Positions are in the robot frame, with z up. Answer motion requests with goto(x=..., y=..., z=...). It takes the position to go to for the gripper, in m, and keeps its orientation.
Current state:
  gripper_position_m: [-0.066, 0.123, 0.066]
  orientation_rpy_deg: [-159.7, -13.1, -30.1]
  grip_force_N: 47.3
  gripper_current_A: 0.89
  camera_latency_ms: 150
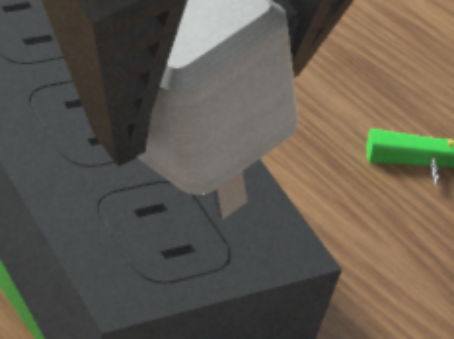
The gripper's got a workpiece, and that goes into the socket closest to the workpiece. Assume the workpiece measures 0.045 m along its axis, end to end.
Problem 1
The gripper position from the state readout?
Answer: [-0.066, 0.123, 0.066]
